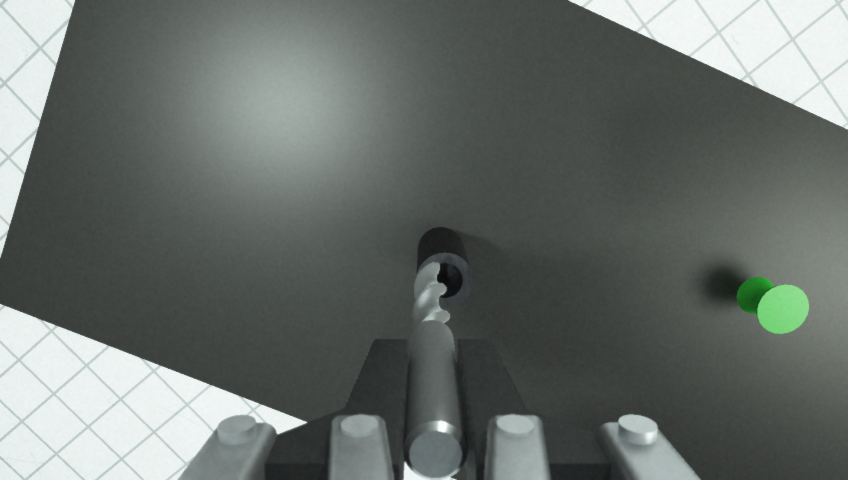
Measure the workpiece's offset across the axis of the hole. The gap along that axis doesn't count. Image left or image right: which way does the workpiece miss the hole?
Image left

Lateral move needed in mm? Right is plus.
5 mm

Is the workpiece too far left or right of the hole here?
left

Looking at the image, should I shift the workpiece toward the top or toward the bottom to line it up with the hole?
Shift it toward the bottom of the image.
